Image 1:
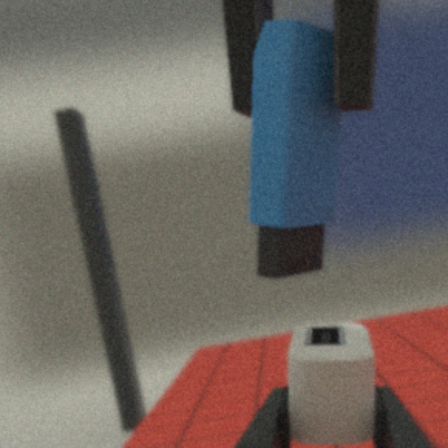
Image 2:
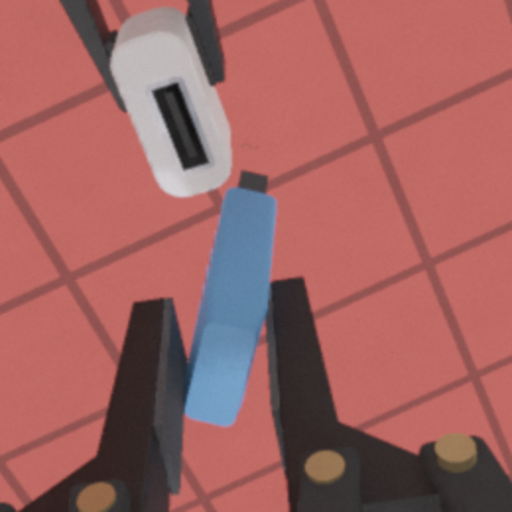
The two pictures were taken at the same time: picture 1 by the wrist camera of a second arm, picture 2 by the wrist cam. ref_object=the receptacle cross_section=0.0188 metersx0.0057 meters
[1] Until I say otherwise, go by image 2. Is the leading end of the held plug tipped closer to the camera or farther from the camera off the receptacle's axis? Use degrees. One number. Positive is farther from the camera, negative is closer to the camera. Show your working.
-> Leading end at [244, 213]
30 mm back along its center line: [231, 300]
If it were straight, that would be at [248, 306]
The difference has a component of 5.0 px closer to the camera
At about 5.11 px/mm, that's 5.0 / 5.11 = 1.0 mm
Its rear end leans asin(1.0 / 30) = 2° that way, so its leading end points farther from the camera
=> +2
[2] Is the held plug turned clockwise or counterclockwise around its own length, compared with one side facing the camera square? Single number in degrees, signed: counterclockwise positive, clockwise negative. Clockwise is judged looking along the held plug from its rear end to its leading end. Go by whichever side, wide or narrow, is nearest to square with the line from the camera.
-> -4
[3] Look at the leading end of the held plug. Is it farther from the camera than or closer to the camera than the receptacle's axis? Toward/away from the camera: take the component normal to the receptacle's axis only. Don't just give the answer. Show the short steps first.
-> Image 2: leading end at [244, 213], receptacle at [180, 127]
Image 1: leading end at [290, 273], receptacle at [325, 335]
Let g be the gap along the axis, d the offset away from image 2's camera, and s the offset to the right in image 2
s ≈ 12.9 mm
In image 2 it looks 15.4 mm out along the axis: 0.43 g + 0.9 d - 0.07 s = 15.4
In image 1 it looks 14.0 mm out along the axis: 0.98 g + 0.17 d + 0.07 s = 14.0
Solving: g = 11.1 mm, d = 12.8 mm
=> Farther
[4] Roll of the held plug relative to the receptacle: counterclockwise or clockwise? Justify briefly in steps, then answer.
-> Across its leading end, its midline runs from [231, 210] to [258, 216]
Matched to the receptacle, that would run from [231, 217] to [257, 210]
So it's rolled about 31° clockwise
=> Clockwise
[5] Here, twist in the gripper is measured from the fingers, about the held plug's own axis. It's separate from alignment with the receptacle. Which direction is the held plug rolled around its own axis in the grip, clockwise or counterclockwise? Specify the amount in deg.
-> Clockwise, 22°
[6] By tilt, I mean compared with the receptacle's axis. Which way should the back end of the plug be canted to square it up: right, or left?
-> It should be canted right.
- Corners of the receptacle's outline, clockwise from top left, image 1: [312, 327], [338, 327], [340, 344], [310, 345]
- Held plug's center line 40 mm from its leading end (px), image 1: [300, 79]
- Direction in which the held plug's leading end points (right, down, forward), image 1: [-0.04, 0.96, 0.29]
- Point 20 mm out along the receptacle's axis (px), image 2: [176, 174]
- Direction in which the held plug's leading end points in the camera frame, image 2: [0.09, -0.35, 0.93]
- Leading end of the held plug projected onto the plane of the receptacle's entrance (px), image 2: [243, 186]
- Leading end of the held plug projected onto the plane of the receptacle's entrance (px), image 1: [292, 322]
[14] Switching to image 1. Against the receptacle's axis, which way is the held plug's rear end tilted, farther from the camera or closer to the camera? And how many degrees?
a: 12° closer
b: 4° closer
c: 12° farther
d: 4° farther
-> b
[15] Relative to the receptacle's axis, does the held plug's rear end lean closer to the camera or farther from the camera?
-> Closer
